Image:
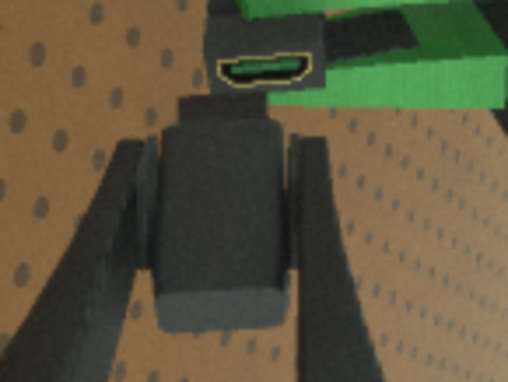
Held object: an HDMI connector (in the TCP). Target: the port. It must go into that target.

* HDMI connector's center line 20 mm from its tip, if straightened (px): (217, 186)
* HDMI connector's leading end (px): (223, 103)
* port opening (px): (265, 69)
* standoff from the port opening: 8.7 mm
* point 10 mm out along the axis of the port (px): (263, 107)

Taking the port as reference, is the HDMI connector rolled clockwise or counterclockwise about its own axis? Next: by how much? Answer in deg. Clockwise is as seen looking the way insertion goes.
4° clockwise

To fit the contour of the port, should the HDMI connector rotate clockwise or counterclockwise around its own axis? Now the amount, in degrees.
4° counterclockwise
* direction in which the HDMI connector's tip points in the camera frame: [-0.04, -0.64, 0.77]

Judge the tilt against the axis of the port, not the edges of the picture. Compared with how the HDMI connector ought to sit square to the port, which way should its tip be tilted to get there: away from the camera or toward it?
Away from the camera

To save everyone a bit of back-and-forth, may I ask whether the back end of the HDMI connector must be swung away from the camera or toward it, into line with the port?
Toward
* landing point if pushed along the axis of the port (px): (226, 71)
